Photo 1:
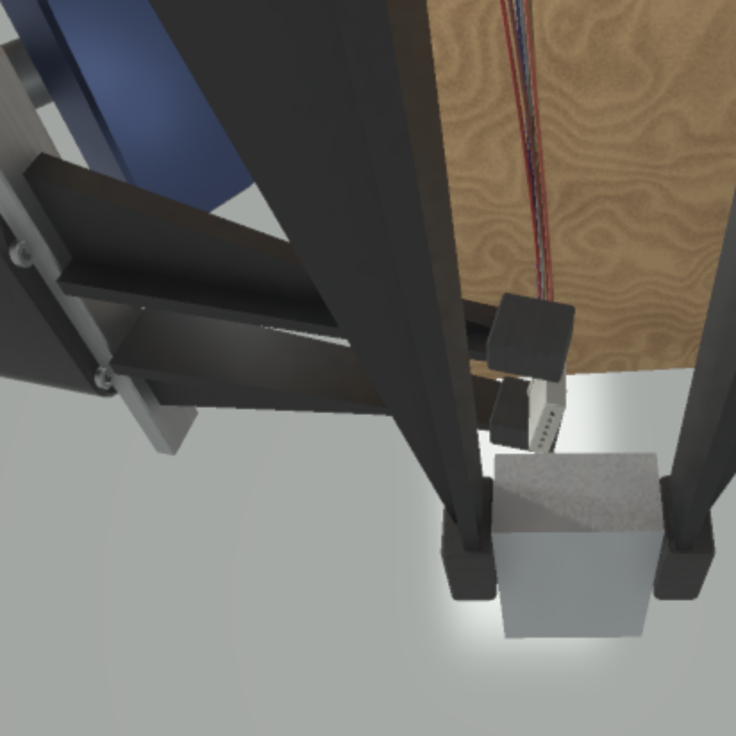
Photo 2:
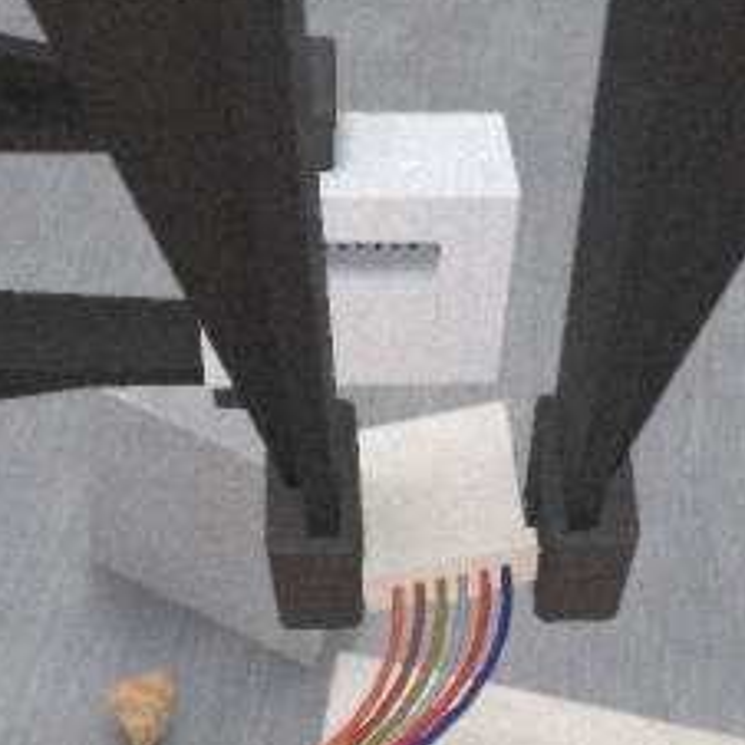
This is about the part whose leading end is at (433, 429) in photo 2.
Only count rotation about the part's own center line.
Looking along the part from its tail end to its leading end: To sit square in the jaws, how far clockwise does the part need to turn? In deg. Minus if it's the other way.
12
